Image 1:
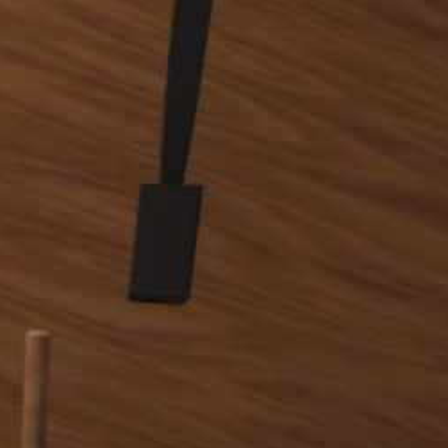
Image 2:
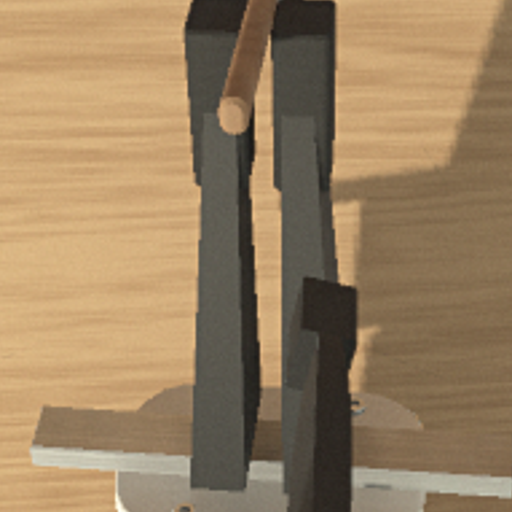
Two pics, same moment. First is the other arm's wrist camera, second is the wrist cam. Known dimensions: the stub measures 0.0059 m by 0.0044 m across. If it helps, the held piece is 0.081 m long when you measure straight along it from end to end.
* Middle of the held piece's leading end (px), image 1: (157, 300)
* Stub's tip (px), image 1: (38, 330)
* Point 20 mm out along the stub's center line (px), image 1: (42, 217)
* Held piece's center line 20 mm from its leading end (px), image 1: (173, 164)
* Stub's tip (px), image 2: (232, 118)
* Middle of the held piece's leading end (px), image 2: (322, 309)
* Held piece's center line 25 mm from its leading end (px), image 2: (320, 398)
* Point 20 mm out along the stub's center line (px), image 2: (214, 189)
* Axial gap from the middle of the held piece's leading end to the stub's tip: 5.4 mm
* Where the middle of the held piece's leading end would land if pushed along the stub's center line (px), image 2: (325, 289)
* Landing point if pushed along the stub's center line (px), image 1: (154, 337)
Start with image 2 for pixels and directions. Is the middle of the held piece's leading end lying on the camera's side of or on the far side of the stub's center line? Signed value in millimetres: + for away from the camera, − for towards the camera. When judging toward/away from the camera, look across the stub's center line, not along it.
25.4
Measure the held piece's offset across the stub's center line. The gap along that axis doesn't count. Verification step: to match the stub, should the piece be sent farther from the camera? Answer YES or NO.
NO
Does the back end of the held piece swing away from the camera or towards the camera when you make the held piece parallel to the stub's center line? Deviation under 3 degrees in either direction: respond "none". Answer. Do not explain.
Away
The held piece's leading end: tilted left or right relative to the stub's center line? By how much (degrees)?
3.2 degrees left
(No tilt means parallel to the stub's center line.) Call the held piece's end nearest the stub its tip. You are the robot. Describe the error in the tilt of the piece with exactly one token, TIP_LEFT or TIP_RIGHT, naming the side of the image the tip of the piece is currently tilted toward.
TIP_LEFT
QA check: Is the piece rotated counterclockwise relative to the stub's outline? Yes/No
No
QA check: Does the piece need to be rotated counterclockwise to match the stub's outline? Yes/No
Yes
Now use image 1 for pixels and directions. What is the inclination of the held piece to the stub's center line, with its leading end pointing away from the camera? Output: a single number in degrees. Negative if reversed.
-5.3
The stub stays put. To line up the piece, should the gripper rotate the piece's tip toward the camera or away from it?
Rotate the tip 5.3° away from the camera.
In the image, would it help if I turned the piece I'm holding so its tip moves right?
Yes
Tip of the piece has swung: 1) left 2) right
1
